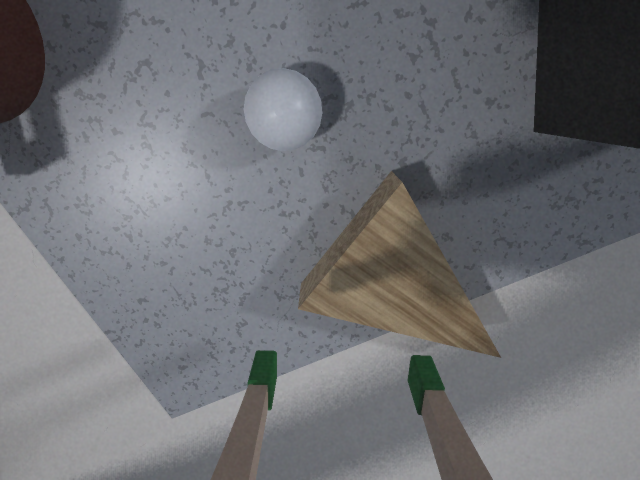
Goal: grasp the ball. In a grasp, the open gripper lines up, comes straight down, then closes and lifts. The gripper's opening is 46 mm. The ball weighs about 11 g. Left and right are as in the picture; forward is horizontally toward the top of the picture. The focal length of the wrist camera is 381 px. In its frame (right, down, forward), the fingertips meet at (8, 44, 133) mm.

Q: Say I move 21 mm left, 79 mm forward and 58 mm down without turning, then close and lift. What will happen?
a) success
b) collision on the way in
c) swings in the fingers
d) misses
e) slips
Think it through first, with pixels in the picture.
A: Open fingertips: (235, 118) and (345, 122)
Their height above the table: 17 mm
Way in: clear.
The fingers overlap it by 15 mm from their tips.
Width at the pads: 32 mm
Once gripped, the pads press on it about 10° from head-on.
Weight: about 11 g
Center of mass: (283, 111), 4 mm horizontally from the middle of where it's gripped
The pads can hold that.
Answer: a
